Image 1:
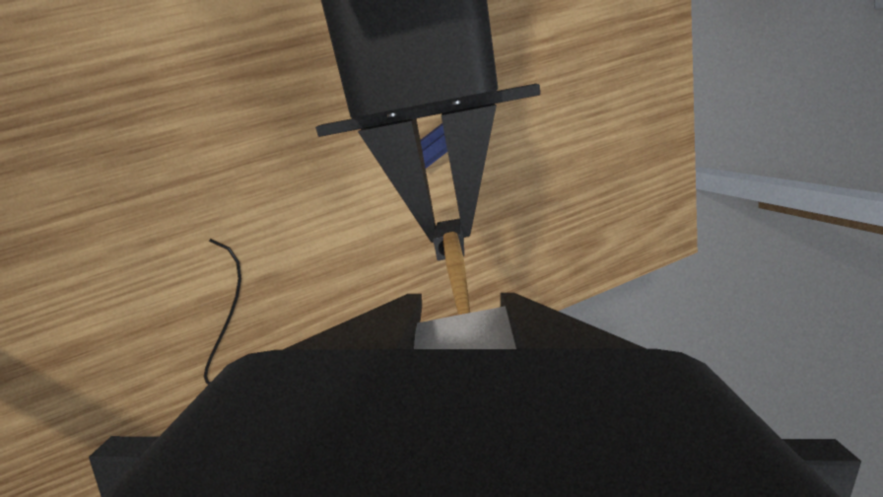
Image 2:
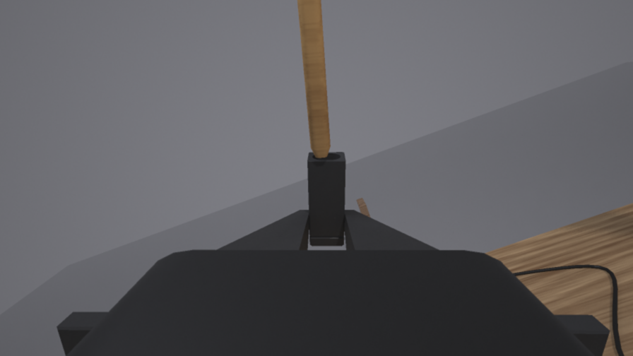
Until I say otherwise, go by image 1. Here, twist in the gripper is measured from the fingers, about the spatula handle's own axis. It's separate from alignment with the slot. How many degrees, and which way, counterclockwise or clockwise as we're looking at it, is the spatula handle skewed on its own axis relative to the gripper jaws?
9.8 degrees counterclockwise

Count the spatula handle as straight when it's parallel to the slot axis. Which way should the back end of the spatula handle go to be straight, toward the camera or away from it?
Away from the camera, by 2.0°.

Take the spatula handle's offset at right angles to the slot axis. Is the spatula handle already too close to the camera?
Yes

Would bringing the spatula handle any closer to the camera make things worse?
Yes

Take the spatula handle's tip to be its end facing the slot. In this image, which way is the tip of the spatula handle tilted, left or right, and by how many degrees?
Left, 3.2 degrees

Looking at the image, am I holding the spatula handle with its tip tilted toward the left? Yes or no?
Yes

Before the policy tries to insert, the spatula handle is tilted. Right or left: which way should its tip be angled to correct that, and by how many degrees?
Right, 3.2 degrees
